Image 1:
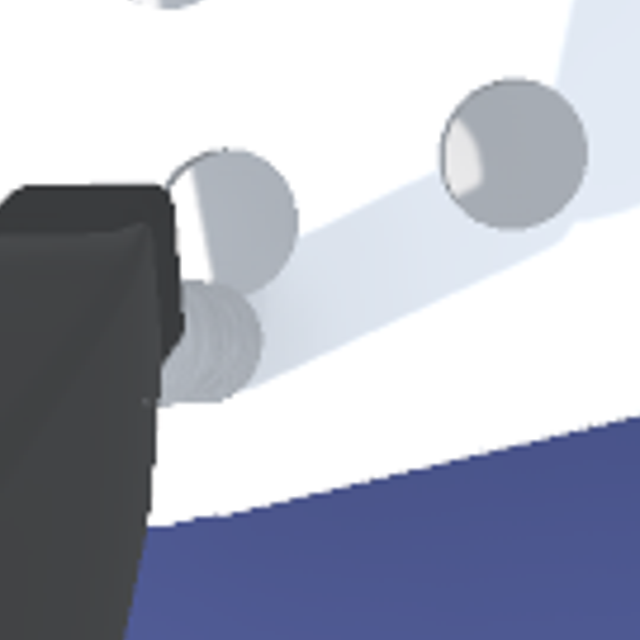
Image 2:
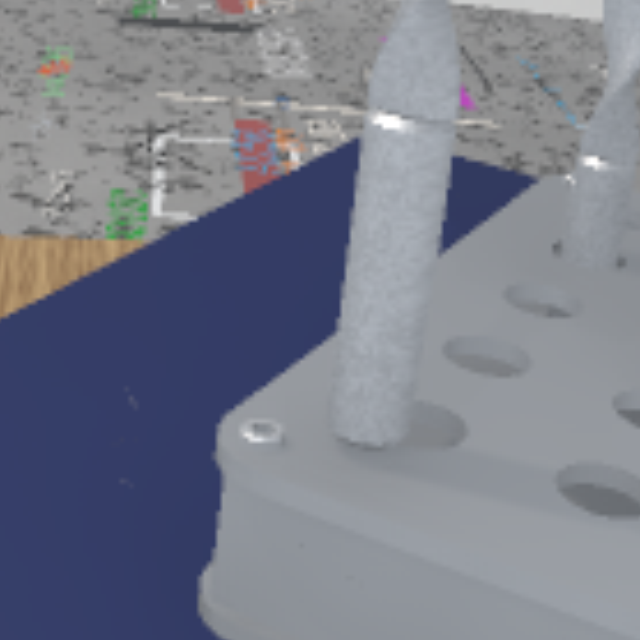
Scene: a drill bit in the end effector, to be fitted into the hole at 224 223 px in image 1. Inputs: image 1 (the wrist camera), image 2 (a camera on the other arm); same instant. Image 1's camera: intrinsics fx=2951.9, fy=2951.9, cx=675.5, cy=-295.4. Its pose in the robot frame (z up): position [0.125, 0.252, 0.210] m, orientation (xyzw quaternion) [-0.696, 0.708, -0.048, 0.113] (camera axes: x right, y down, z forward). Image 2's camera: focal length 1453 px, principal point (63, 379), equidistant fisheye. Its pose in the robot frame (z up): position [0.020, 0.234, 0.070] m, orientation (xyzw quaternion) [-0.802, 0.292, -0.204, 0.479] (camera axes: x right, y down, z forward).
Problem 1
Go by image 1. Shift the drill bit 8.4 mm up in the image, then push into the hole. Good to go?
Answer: Yes. It's already straight, so go ahead.

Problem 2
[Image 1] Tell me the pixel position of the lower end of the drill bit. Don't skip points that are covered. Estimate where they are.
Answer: (205, 343)

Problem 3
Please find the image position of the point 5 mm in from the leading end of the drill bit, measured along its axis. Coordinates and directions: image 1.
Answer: (187, 342)

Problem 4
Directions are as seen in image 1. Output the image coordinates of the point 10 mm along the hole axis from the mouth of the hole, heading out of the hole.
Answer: (189, 215)

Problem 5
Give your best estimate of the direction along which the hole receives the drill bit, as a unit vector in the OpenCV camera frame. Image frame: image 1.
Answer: [0.09, 0.22, 0.97]

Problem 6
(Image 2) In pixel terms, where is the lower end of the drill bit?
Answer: (366, 431)

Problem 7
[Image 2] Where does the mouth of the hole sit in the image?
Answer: (417, 423)

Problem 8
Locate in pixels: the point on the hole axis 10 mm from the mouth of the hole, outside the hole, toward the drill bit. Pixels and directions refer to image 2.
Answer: (432, 337)

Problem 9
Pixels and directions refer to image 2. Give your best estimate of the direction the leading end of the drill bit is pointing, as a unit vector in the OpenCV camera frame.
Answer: [-0.04, 0.89, 0.45]

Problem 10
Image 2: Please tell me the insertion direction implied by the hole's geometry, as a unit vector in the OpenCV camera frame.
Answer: [-0.05, 0.89, 0.46]

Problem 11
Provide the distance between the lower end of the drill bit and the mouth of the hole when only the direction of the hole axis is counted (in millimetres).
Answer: 1.6

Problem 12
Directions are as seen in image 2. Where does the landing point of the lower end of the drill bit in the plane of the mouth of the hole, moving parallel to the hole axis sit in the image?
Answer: (363, 445)

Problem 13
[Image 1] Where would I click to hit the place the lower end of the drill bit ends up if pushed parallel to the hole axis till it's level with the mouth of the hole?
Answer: (211, 343)

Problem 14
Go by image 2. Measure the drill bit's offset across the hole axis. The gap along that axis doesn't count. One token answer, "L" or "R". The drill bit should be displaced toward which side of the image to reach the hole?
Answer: R

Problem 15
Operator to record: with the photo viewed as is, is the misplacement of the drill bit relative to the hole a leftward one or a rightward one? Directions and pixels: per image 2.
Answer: Leftward
